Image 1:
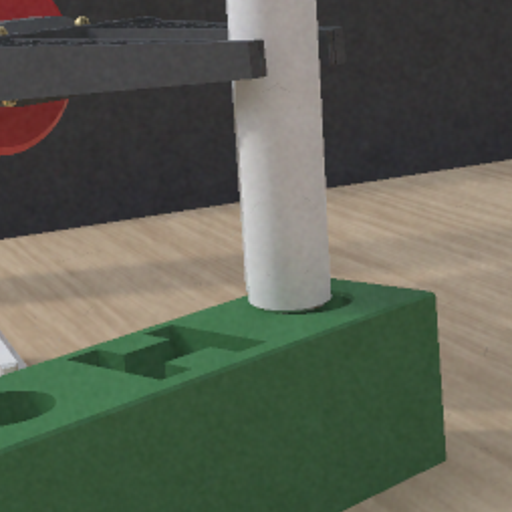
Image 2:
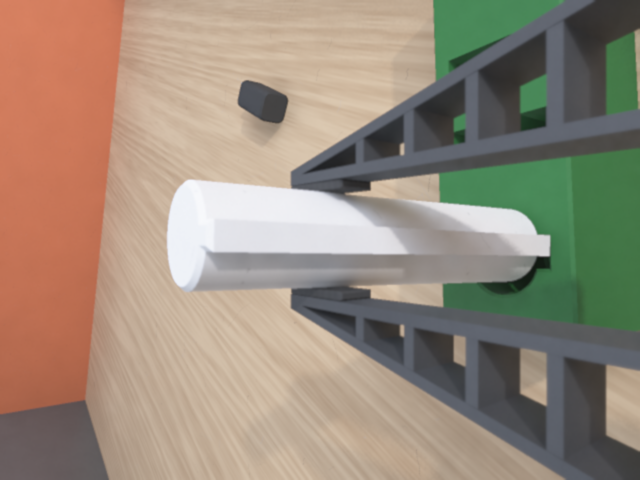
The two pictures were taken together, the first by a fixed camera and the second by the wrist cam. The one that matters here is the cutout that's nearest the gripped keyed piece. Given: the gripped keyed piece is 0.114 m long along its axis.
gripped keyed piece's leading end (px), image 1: (290, 301)
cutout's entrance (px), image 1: (308, 302)
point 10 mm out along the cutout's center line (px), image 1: (305, 270)
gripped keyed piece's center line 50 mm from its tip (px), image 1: (280, 140)
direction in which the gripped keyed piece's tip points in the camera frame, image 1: [0.06, 0.95, 0.29]
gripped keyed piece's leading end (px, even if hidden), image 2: (507, 245)
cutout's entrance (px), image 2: (501, 258)
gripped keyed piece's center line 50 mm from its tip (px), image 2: (399, 242)
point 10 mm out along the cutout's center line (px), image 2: (484, 258)
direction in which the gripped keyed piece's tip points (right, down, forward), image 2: [0.84, 0.02, 0.54]
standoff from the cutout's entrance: 0.8 mm
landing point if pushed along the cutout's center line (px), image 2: (508, 245)
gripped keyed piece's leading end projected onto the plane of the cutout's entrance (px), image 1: (290, 304)

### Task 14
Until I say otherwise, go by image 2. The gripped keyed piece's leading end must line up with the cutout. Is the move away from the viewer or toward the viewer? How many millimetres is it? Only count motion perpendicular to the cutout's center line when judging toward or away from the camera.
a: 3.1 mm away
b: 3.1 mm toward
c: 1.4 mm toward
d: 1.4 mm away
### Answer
a

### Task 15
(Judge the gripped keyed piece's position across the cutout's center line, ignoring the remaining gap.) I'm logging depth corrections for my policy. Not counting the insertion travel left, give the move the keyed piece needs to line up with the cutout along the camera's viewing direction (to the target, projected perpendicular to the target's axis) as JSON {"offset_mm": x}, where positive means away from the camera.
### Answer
{"offset_mm": 3.1}

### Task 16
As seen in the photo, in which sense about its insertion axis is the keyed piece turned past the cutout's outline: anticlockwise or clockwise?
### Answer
clockwise

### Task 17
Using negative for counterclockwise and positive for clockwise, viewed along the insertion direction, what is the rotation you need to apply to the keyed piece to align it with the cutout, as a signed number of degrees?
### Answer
-2.8°

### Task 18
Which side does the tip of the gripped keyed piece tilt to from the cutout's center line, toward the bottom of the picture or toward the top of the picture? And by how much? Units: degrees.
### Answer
down, 1.0 degrees

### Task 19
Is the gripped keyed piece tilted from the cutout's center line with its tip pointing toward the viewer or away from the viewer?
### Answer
toward

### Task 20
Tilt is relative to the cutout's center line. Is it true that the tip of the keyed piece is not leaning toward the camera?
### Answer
No

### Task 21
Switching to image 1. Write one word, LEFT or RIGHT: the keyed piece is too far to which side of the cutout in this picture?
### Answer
LEFT

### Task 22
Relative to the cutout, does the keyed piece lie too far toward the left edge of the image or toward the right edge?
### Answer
It lies too far toward the left edge.
